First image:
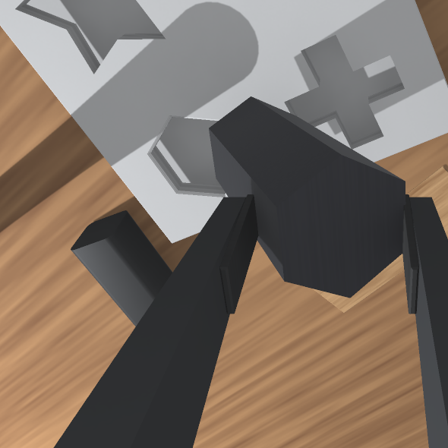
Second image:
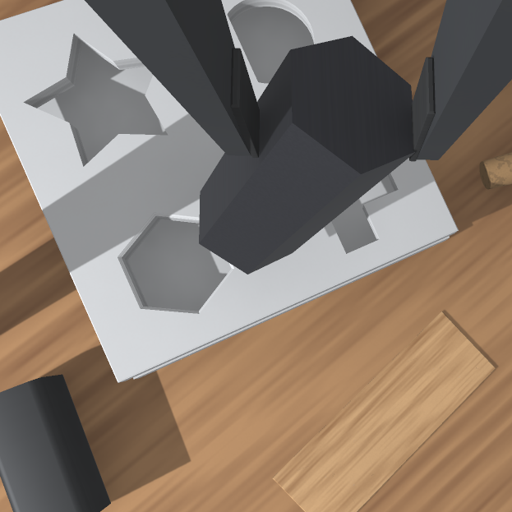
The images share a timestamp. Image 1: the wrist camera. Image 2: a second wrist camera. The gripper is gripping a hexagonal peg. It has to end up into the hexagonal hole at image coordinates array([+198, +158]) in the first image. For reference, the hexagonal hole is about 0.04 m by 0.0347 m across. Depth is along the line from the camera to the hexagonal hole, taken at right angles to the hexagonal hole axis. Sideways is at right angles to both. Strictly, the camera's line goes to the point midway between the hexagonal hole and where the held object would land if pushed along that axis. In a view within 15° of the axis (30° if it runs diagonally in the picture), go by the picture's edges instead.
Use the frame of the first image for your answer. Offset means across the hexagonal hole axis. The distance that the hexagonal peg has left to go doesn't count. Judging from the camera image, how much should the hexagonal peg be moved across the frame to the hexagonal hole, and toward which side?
18.6 mm toward the left
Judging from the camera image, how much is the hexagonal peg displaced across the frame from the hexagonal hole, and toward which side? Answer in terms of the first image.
18.6 mm toward the right
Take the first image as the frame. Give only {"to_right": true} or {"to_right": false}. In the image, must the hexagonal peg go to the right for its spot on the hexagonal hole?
{"to_right": false}
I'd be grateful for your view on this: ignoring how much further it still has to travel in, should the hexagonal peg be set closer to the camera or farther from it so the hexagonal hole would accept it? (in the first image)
farther
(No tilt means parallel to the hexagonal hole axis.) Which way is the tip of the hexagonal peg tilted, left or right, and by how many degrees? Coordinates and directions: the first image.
Left, 16 degrees
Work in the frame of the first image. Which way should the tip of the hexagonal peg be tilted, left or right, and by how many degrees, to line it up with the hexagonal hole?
Right, 16 degrees
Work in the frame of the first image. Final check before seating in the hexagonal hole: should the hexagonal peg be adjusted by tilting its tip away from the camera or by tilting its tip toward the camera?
It should be adjusted by tilting its tip 21° toward the camera.
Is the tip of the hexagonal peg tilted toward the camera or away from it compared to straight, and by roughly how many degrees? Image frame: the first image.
Away from the camera, 21°
